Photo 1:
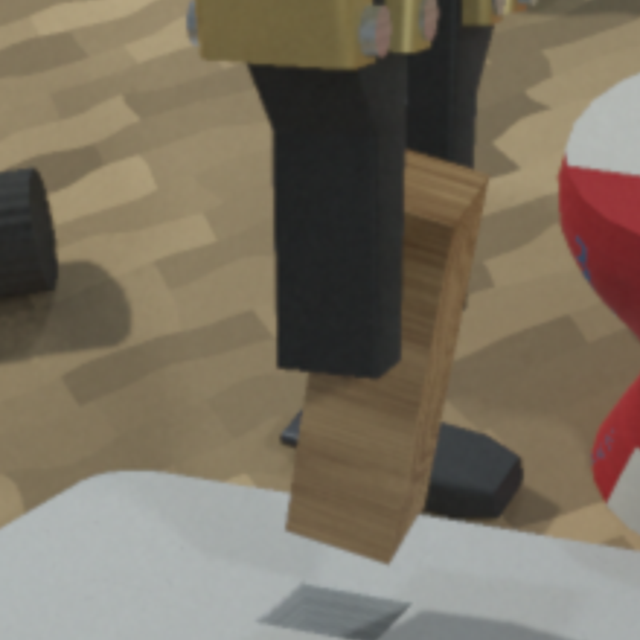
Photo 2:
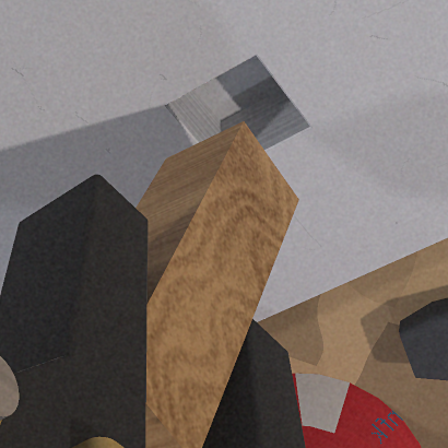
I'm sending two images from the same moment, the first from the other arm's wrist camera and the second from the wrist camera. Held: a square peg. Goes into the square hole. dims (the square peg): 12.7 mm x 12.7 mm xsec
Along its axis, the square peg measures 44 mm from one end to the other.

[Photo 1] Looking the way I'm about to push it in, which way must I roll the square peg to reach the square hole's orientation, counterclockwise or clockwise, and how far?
Clockwise, 3°.
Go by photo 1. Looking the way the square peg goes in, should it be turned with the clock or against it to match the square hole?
With it
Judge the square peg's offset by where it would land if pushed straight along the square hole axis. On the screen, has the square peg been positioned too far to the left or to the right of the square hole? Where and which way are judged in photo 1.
It has been positioned too far to the right.
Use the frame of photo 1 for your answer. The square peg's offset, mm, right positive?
1.7 mm
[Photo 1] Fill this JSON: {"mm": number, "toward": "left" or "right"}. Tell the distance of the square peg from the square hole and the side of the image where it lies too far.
{"mm": 1.7, "toward": "right"}
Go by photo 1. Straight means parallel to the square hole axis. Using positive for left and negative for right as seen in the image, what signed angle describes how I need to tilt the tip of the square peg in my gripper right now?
-6°
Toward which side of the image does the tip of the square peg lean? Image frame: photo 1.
Left
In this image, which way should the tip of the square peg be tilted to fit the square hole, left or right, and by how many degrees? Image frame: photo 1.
Right, 6 degrees
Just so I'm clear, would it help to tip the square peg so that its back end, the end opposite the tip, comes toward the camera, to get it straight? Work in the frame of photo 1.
No
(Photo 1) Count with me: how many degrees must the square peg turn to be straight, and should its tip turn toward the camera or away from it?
18 degrees, toward the camera.
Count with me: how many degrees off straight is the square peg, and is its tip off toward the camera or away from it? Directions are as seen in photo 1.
18 degrees, away from the camera.
